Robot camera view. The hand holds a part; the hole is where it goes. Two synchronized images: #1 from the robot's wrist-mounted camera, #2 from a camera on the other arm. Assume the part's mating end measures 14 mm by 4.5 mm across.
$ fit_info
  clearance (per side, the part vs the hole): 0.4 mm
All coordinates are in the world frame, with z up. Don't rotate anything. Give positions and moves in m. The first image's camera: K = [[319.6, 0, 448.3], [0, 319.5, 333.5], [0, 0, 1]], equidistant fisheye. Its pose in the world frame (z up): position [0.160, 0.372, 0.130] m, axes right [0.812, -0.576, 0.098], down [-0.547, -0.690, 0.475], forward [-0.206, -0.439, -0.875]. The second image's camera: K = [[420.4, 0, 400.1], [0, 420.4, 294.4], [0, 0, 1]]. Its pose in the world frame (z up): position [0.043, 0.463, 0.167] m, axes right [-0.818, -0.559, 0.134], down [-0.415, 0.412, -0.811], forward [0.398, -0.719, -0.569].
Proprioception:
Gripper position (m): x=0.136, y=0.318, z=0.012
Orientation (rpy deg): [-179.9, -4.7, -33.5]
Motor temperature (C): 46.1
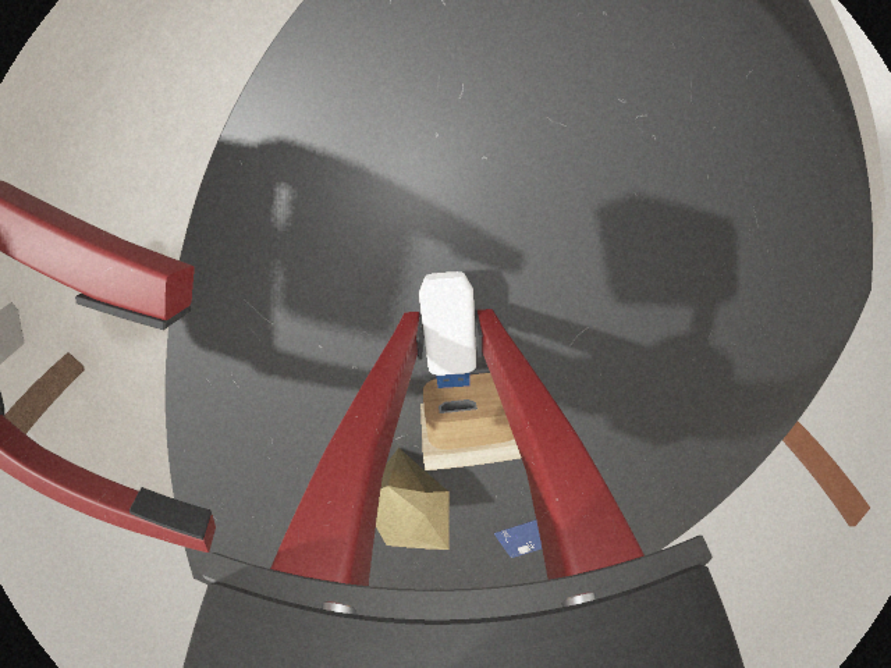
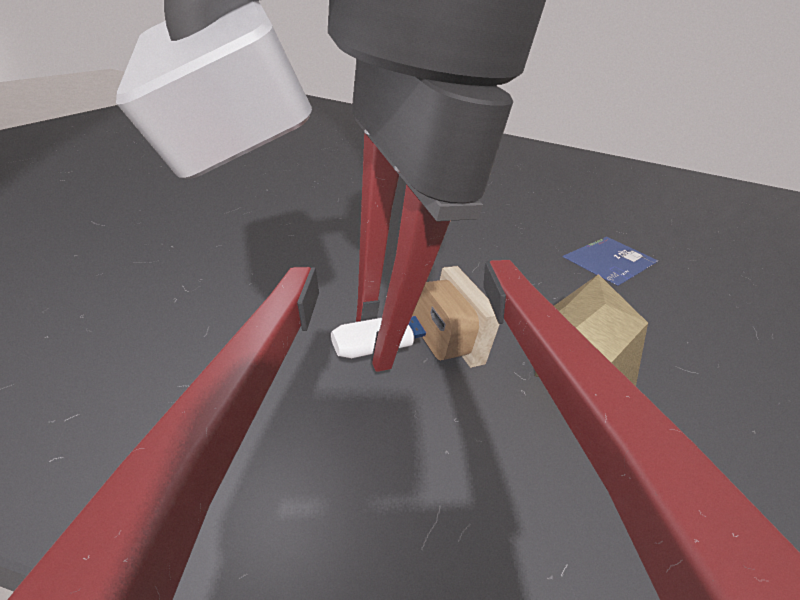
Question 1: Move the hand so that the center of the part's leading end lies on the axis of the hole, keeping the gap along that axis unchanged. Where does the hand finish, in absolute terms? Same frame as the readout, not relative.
x=0.137, y=0.318, z=0.014
